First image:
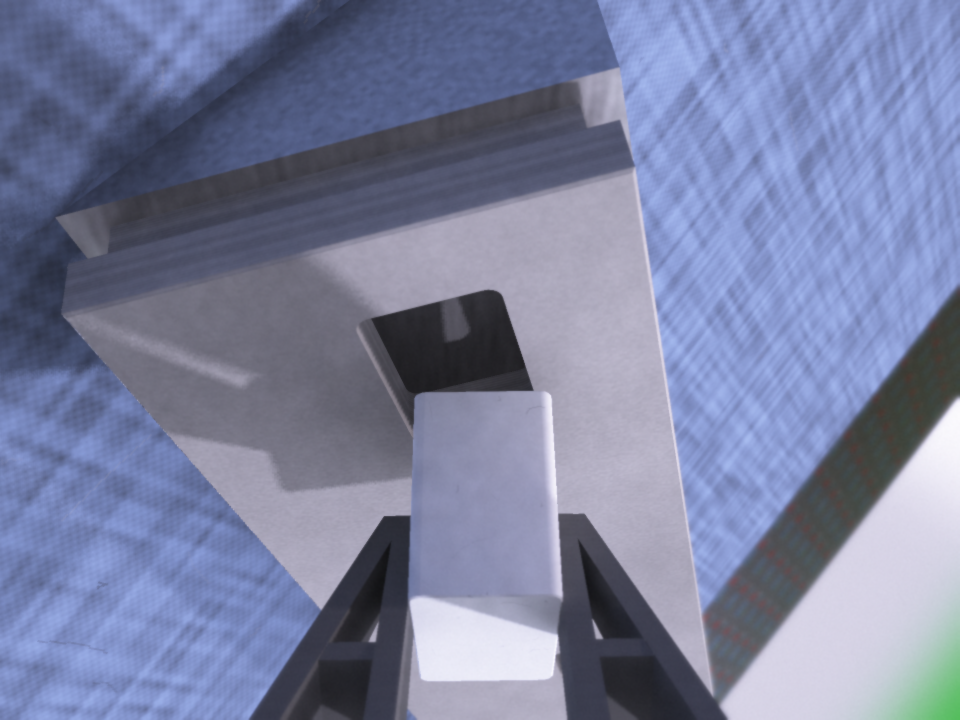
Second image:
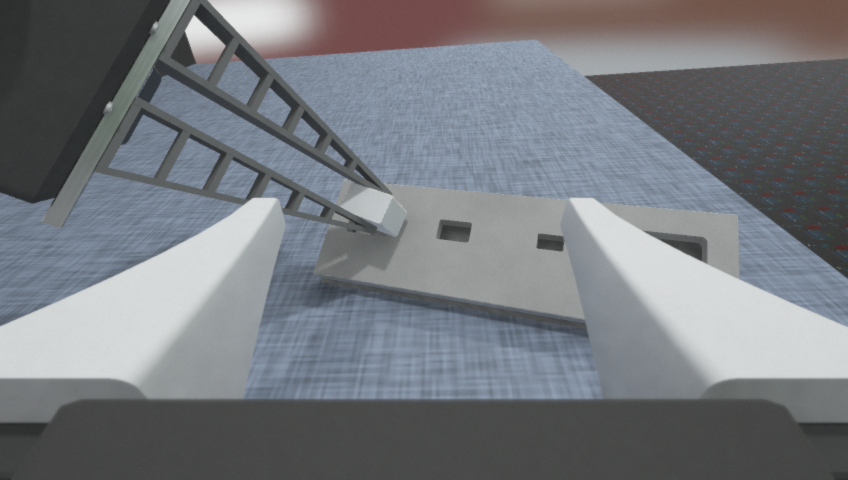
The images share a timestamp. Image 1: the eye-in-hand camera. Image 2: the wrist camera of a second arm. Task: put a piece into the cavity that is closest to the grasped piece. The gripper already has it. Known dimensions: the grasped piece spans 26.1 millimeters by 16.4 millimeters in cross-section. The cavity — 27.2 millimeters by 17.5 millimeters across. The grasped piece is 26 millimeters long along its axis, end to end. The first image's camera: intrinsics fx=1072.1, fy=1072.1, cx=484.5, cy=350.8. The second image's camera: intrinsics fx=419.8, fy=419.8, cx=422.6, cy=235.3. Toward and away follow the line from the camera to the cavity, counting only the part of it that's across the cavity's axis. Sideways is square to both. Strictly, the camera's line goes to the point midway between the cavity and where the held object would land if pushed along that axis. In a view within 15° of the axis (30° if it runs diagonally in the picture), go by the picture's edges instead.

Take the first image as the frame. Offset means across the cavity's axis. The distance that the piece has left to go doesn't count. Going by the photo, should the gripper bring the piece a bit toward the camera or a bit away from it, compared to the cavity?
A bit toward the camera, 10.1 mm.

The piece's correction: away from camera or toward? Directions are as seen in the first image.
Toward the camera.

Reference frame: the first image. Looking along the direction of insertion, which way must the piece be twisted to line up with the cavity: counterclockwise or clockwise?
counterclockwise

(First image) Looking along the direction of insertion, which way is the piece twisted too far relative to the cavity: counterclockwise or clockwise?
clockwise

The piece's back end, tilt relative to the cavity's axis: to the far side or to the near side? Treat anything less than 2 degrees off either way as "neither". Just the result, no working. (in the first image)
neither

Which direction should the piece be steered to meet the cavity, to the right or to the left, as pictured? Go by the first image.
It should be steered to the left.

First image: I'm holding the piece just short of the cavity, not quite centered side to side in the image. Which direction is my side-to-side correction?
Leftward.

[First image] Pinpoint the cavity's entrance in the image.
x=453, y=371

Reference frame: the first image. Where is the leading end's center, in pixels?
x=483, y=447

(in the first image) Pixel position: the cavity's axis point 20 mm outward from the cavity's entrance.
x=473, y=512

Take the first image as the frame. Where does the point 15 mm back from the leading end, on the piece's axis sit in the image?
x=484, y=554

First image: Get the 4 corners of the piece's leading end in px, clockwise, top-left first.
x=413, y=391, x=551, y=389, x=543, y=494, x=424, y=496

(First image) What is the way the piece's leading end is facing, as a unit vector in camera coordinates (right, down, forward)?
[-0.01, -0.81, 0.59]

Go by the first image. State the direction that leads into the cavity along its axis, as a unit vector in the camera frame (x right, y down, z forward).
[-0.13, -0.78, 0.61]

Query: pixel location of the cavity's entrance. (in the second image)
x=369, y=220

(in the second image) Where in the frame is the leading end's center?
x=383, y=217

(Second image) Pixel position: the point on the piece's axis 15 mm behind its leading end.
x=373, y=209

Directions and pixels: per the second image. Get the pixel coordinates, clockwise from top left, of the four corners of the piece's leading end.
x=370, y=198, x=408, y=211, x=396, y=237, x=358, y=223

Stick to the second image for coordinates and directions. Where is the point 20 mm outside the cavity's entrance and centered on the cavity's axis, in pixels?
x=357, y=205

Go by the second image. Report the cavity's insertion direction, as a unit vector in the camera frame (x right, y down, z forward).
[0.24, 0.38, 0.89]

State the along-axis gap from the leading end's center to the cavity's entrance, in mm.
5.2

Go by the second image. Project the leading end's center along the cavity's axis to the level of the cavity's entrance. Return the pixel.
x=385, y=221

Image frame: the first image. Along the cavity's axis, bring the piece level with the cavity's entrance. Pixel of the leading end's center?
x=478, y=414
